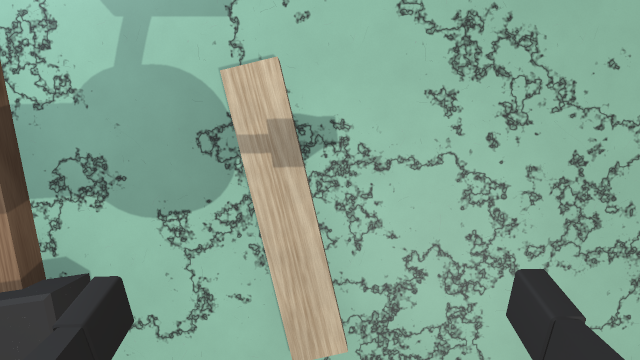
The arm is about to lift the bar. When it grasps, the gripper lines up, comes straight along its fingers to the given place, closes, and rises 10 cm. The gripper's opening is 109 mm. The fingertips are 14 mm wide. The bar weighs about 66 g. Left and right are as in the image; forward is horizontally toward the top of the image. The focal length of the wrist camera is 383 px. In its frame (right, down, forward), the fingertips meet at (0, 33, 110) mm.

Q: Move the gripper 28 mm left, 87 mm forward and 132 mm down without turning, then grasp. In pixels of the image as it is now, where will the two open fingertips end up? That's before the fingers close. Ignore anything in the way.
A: (187, 78) and (365, 74)

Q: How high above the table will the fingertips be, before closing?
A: 36 mm

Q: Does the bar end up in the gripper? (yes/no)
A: no

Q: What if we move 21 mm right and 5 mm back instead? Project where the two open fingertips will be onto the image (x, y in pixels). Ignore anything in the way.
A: (203, 317) and (584, 311)

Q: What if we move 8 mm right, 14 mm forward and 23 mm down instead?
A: (184, 234) and (502, 228)

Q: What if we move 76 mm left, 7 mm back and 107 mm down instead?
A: (93, 238) and (283, 235)

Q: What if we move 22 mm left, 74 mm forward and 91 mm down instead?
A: (171, 89) and (384, 84)
